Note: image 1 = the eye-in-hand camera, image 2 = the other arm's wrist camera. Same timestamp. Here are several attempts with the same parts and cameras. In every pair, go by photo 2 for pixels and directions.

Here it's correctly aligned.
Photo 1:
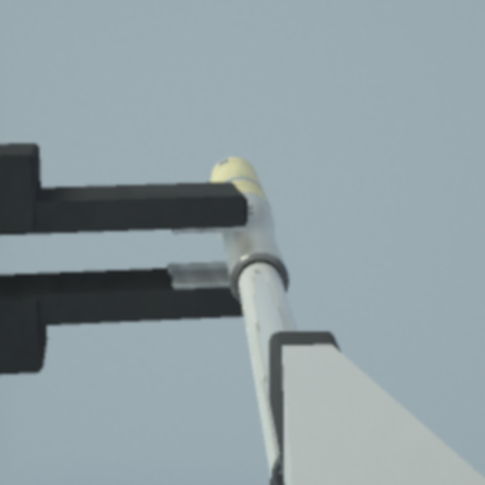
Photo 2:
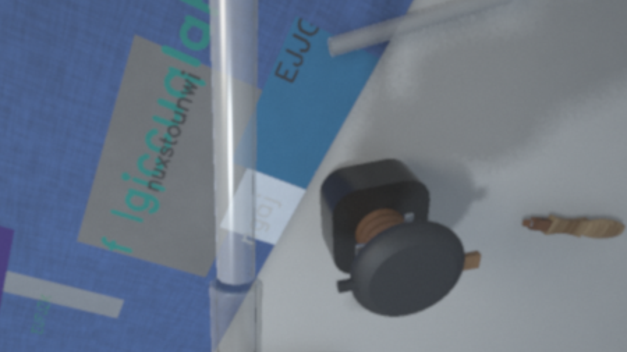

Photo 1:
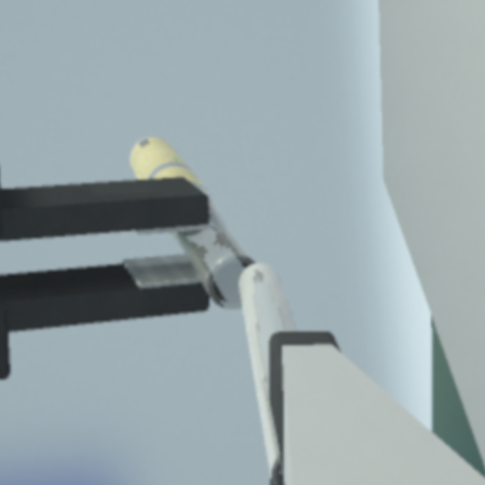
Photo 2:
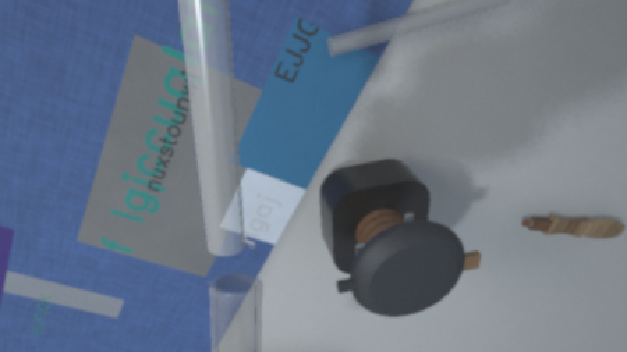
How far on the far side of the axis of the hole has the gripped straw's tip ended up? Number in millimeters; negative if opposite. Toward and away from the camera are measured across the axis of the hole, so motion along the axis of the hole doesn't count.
3.6
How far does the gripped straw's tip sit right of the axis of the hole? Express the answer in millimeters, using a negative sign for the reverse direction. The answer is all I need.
-2.1
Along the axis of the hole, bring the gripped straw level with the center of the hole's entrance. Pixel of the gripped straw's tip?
[227, 276]

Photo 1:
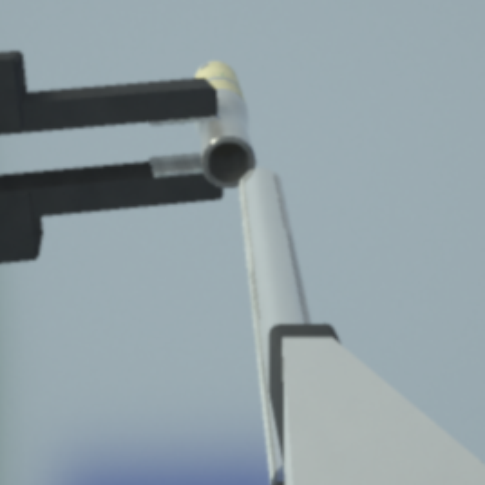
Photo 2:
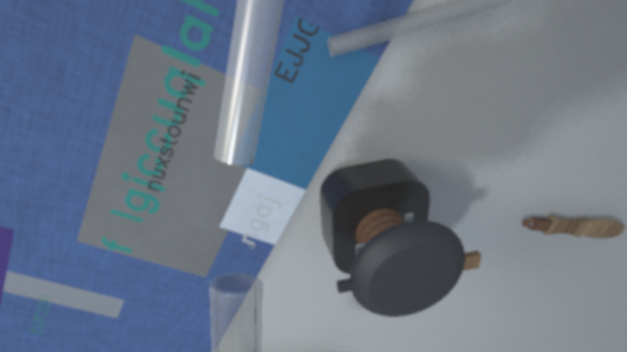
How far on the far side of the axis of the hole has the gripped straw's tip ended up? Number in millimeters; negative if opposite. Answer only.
5.6
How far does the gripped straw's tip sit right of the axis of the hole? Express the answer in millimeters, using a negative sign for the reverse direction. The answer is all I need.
-0.3
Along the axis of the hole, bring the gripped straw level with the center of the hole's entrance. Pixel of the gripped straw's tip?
[234, 272]
